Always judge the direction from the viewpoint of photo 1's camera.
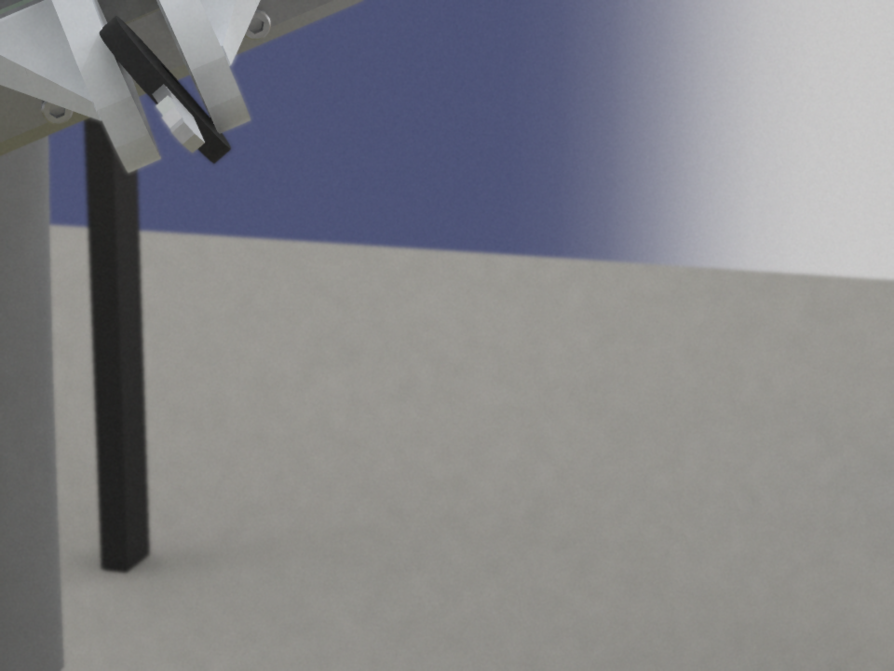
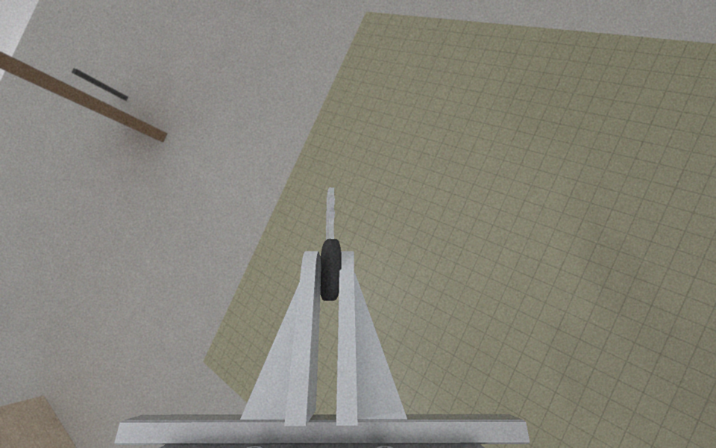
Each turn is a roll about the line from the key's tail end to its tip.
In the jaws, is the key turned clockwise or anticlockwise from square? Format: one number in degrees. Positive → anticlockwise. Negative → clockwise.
18.0
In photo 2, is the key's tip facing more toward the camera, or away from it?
Away
